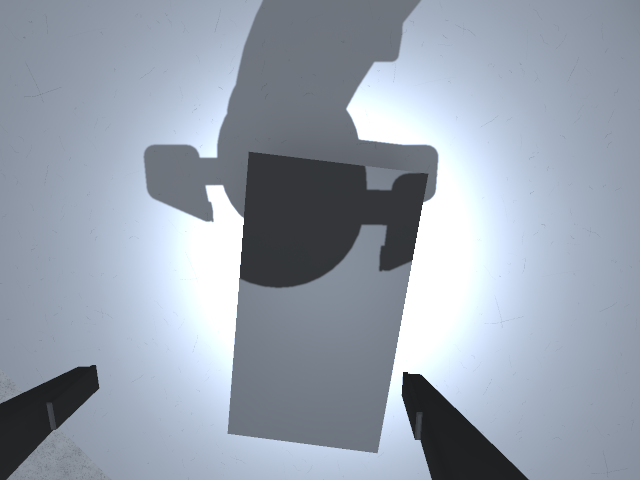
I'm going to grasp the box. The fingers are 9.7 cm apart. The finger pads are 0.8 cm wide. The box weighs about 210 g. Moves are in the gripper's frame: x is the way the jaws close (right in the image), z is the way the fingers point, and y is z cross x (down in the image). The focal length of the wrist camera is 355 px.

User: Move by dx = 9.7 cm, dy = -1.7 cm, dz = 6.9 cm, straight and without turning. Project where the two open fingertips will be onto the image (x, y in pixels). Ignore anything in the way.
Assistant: [376, 267] and [577, 270]

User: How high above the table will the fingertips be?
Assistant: 6.7 cm

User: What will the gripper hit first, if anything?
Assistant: Nothing

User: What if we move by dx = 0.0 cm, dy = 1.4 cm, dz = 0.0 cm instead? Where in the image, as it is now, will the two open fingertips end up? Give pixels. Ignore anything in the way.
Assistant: [104, 415] and [399, 423]

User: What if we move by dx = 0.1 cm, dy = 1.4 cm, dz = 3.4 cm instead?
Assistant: [156, 359] and [386, 364]
